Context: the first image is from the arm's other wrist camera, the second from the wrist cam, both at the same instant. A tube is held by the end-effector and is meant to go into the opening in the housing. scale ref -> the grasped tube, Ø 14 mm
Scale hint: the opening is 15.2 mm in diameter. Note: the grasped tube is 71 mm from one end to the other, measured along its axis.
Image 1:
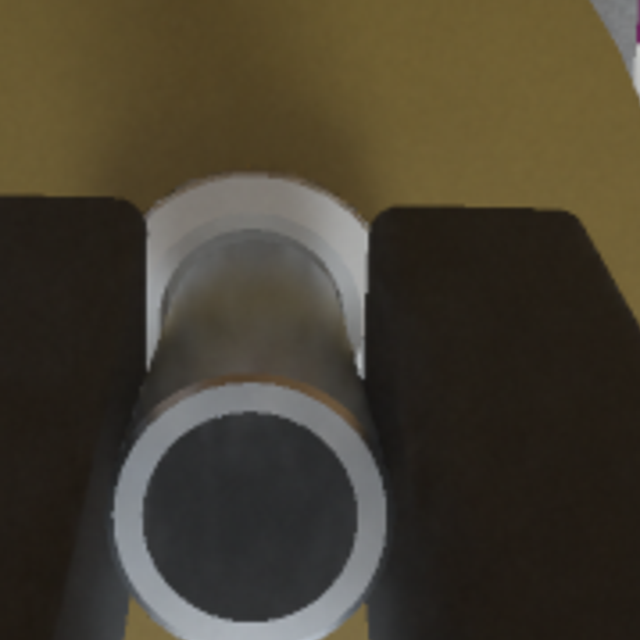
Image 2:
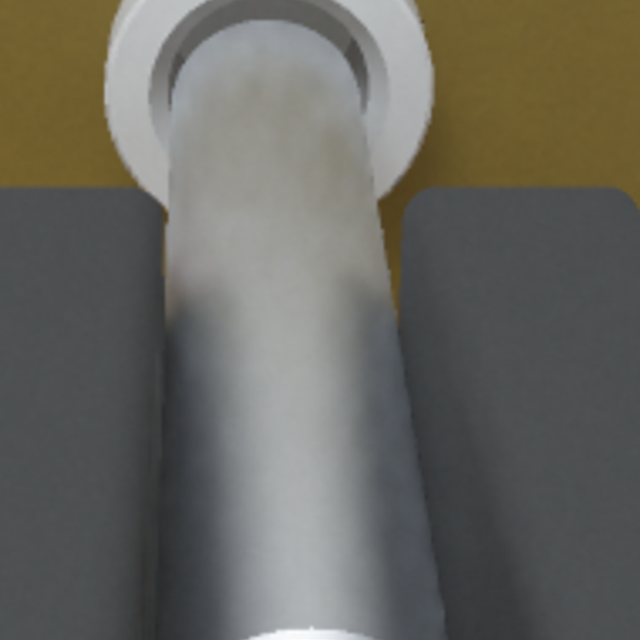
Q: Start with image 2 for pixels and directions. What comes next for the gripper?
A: It's lined up and straight, so slide it straight in.
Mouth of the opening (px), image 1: (251, 324)
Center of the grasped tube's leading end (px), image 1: (255, 326)
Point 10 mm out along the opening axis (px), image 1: (250, 340)
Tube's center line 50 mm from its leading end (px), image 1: (252, 438)
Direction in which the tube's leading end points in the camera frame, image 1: [0.02, -0.15, 0.99]
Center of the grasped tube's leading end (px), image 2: (265, 108)
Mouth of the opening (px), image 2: (269, 98)
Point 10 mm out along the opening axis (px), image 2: (273, 155)
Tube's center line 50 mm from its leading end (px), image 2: (290, 490)
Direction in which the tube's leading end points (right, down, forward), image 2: [0.00, -0.51, 0.86]
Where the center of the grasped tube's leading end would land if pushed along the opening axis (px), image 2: (265, 98)
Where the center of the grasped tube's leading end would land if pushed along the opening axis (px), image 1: (255, 323)
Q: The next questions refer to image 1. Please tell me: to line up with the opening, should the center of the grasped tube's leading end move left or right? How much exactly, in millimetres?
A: Left, 0.3 mm
